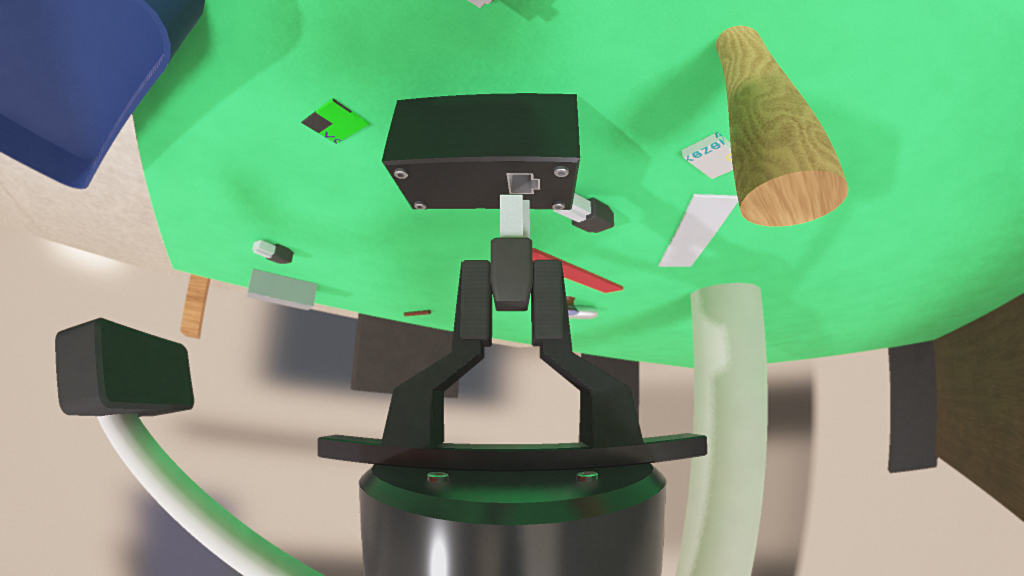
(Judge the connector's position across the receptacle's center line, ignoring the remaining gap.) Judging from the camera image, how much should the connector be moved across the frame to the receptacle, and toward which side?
2.7 mm toward the right
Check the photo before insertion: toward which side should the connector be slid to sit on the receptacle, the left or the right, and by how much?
The right, 2.7 mm
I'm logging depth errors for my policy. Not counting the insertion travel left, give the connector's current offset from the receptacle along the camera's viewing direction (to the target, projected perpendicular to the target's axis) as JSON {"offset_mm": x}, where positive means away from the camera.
{"offset_mm": -4.5}
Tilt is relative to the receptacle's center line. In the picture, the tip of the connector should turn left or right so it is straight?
right
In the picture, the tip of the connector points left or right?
left
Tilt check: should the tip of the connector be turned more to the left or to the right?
right
